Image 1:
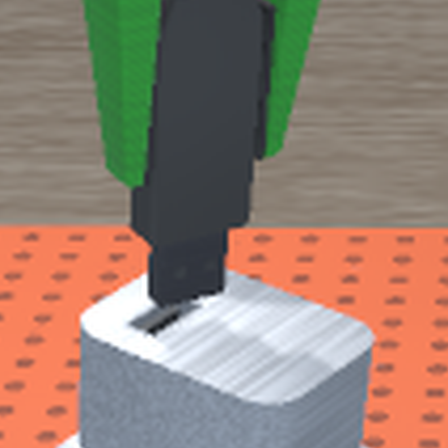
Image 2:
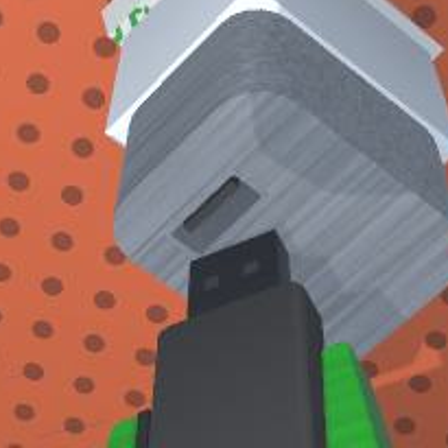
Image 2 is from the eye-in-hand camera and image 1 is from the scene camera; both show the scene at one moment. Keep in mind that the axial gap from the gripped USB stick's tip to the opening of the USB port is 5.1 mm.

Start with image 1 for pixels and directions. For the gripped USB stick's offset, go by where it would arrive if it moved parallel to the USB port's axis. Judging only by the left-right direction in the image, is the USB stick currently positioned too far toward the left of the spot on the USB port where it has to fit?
No
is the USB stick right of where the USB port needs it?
yes
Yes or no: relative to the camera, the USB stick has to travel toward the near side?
No
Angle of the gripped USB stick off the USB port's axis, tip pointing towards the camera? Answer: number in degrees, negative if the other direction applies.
0.0
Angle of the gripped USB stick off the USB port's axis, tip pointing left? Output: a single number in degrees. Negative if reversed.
0.0
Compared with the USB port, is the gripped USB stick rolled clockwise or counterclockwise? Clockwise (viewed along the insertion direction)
clockwise
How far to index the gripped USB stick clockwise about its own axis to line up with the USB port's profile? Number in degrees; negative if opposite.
-23.4
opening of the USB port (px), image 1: [164, 315]
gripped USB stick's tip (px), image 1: [185, 295]
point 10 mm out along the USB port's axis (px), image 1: [167, 259]
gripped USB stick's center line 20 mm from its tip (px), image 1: [192, 180]
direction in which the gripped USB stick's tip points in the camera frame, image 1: [-0.05, 0.79, 0.61]
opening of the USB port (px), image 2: [216, 215]
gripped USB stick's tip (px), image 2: [239, 257]
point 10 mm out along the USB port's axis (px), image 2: [214, 267]
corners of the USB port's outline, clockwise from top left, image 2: [169, 234], [233, 173], [263, 195], [199, 255]
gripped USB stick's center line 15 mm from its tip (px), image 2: [239, 344]
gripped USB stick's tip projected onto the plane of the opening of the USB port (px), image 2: [239, 231]
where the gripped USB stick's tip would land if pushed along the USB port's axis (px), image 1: [184, 323]
